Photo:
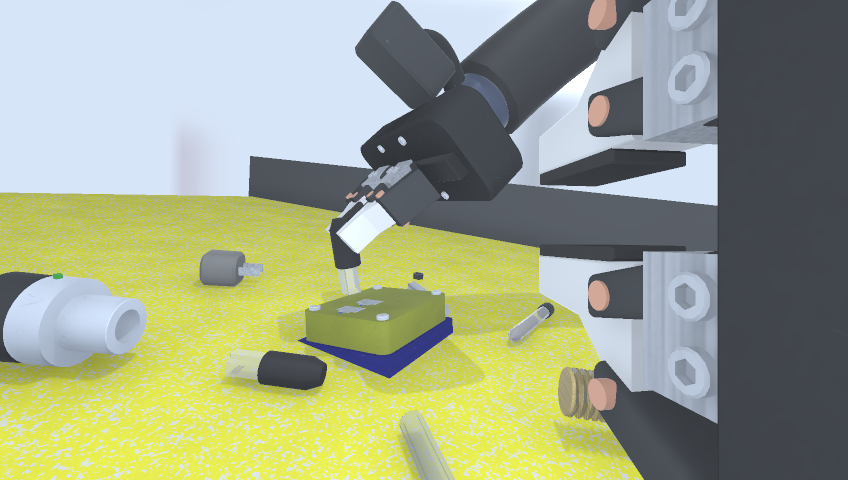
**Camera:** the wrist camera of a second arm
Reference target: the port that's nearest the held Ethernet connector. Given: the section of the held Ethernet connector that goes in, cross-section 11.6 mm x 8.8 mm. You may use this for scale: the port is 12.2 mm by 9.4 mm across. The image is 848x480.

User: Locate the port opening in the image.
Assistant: (350, 309)
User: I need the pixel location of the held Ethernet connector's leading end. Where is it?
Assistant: (352, 291)
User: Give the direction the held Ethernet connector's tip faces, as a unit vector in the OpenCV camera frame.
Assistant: [0.11, 0.98, 0.18]
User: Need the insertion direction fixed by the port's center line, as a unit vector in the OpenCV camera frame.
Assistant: [0.03, 1.00, 0.08]
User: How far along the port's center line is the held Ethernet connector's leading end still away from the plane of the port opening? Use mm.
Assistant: 10.2 mm
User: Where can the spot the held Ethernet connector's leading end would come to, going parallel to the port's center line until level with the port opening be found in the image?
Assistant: (353, 309)
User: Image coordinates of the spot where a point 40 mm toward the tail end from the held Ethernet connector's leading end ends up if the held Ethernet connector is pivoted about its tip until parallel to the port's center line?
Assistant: (349, 220)
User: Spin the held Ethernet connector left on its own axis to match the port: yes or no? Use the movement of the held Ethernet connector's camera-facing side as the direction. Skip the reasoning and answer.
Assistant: No
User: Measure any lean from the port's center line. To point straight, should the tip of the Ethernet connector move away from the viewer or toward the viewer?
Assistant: toward
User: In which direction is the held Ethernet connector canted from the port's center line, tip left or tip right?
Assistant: Right
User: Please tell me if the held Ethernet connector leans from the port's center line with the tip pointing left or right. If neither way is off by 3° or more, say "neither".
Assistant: Right
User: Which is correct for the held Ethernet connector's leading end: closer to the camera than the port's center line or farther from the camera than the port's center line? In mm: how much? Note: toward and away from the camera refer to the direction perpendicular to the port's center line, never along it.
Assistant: Unclear from this view: somewhere between 8.0 mm closer and 2.0 mm farther. A closer look or another angle would help.
